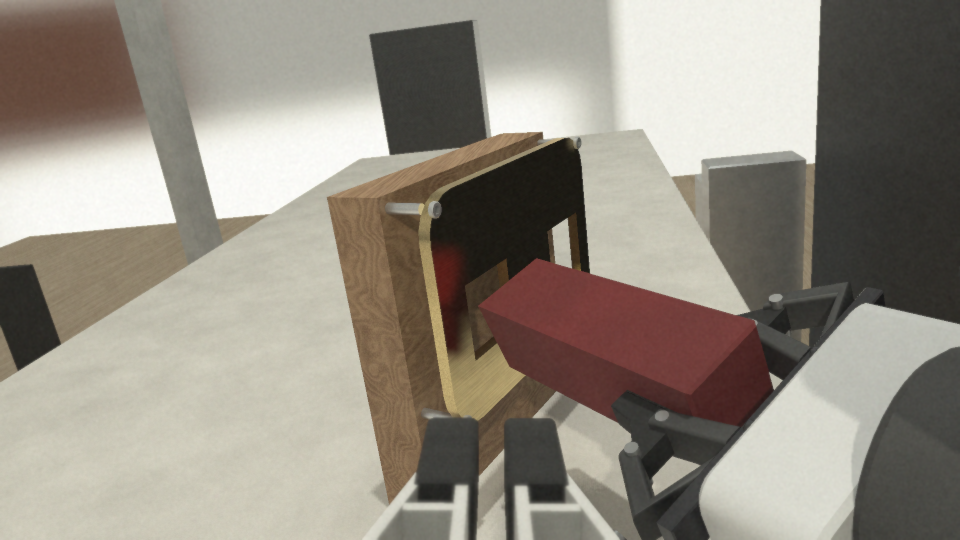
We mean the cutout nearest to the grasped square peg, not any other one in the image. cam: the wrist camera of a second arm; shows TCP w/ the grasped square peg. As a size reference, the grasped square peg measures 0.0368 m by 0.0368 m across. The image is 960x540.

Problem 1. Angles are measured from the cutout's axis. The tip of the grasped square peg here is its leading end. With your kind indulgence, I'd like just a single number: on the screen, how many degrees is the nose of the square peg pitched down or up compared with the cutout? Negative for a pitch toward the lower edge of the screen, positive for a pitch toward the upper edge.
+9.7°

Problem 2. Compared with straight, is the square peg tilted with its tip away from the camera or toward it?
It's tilted with its tip away from the camera.

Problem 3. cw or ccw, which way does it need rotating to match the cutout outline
cw

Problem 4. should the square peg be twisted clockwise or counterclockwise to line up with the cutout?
clockwise
